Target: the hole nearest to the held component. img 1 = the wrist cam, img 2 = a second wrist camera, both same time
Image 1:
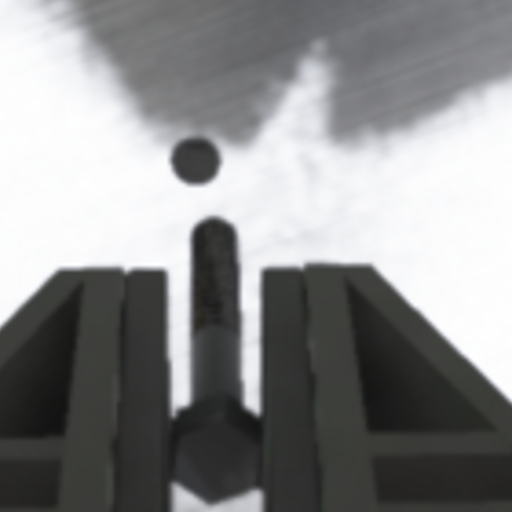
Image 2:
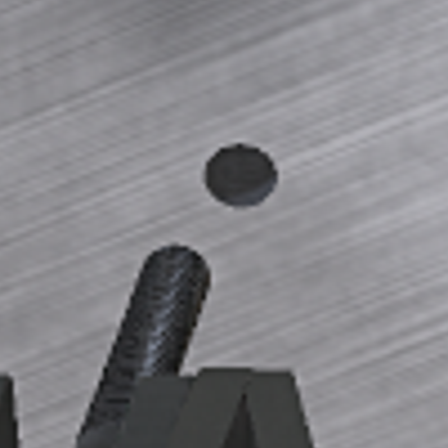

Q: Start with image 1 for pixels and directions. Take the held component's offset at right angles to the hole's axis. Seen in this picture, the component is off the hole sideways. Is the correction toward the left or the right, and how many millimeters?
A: Toward the left, 2.1 mm
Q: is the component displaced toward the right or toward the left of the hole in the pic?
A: toward the right
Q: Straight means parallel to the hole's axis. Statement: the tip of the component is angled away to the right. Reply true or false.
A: false
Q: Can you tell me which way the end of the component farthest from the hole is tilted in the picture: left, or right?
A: Right
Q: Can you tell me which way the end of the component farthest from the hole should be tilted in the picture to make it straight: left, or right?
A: Left
